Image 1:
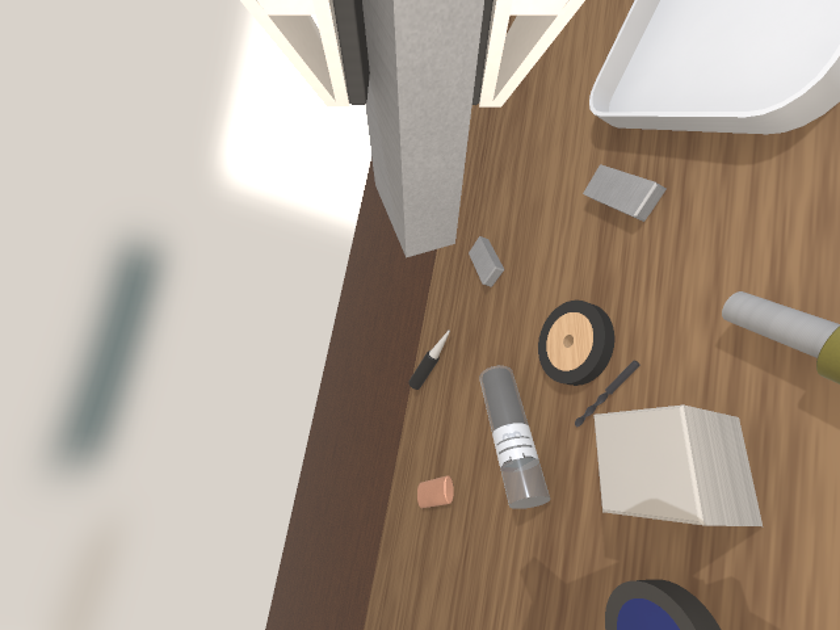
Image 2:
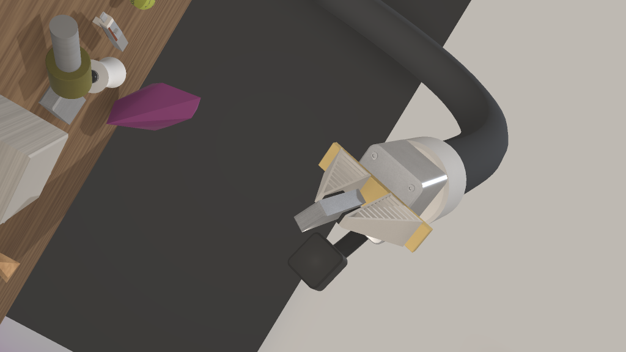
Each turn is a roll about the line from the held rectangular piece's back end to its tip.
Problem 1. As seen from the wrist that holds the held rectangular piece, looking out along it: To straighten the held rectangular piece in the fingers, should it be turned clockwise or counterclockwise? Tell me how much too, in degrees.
Clockwise, 20 deg

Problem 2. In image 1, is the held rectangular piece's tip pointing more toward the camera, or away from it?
Away

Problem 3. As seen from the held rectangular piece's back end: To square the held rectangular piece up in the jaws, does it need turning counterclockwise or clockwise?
Clockwise

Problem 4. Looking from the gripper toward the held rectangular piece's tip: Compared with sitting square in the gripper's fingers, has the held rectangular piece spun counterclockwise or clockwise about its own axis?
Counterclockwise
